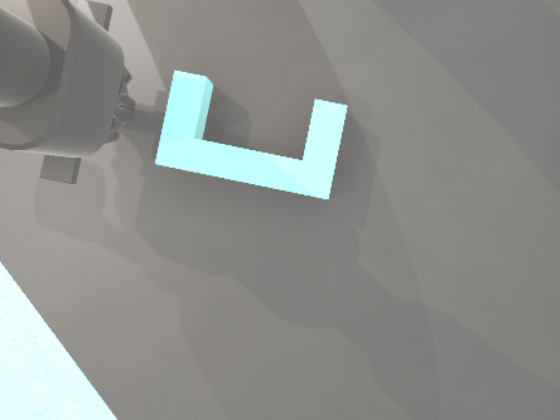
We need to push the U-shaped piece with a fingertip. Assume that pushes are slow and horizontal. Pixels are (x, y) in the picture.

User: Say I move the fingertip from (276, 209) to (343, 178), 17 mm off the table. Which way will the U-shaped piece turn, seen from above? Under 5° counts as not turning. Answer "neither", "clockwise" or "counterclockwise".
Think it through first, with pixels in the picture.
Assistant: In the picture, it goes mostly right.
The center of mass is at (250, 147).
The push's line passes below the center of mass.
Pushing right, below the center of mass, turns it counterclockwise.
Answer: counterclockwise
